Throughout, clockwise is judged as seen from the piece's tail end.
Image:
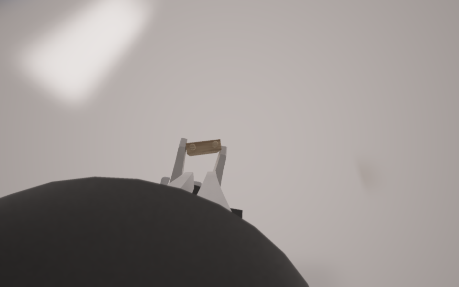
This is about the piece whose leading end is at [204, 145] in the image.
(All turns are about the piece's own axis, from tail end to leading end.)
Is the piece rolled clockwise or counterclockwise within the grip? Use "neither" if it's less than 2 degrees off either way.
Clockwise
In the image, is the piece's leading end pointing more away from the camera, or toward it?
Toward
